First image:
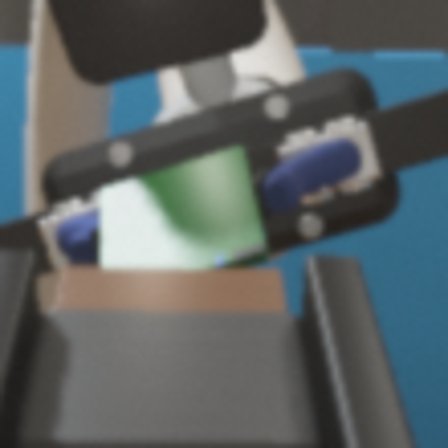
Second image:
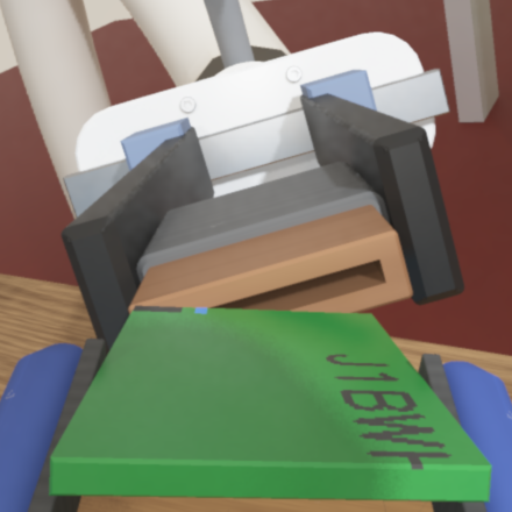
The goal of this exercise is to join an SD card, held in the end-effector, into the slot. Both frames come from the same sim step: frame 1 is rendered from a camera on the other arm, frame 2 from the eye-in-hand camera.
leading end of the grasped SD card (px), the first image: (185, 281)
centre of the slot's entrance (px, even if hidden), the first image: (171, 291)
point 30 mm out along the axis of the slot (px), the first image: (172, 200)
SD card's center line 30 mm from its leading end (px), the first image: (174, 178)
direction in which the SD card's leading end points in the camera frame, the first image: [0.08, 0.59, -0.81]
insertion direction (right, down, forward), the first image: [0.02, 0.51, -0.86]
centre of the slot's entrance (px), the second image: (271, 302)
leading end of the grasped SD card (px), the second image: (254, 319)
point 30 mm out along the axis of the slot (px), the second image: (286, 473)
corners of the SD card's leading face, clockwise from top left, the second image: (135, 304), (371, 313), (369, 333), (134, 325)
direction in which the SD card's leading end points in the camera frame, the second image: [-0.07, -0.06, 1.00]
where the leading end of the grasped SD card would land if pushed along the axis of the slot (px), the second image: (254, 308)
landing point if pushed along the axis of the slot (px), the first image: (185, 292)
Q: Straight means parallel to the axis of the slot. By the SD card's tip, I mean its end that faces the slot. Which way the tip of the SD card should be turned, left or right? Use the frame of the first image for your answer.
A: It should be turned to the left.
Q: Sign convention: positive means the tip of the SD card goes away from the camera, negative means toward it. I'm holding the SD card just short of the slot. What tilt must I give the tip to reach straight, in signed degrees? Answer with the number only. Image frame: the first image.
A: -5.3
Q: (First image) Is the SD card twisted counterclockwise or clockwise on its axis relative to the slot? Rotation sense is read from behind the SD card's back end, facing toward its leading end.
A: clockwise
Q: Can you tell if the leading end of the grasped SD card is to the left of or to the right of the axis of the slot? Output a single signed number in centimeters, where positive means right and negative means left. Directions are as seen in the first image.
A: 0.2
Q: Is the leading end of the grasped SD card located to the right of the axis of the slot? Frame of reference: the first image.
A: yes
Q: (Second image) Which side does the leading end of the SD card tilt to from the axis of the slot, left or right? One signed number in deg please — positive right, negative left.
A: -2.0
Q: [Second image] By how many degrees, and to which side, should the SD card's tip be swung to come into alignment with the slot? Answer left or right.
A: 2.0 degrees, right
